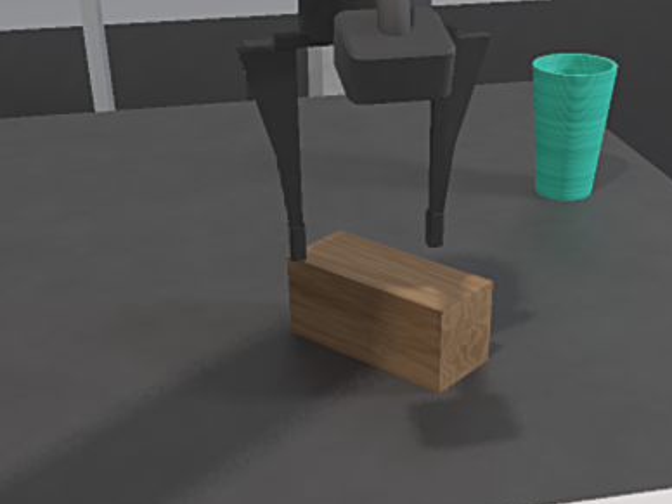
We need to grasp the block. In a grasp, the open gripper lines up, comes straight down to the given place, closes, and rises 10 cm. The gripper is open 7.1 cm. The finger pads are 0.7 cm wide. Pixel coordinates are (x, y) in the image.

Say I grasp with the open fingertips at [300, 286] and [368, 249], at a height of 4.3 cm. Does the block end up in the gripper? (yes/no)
yes
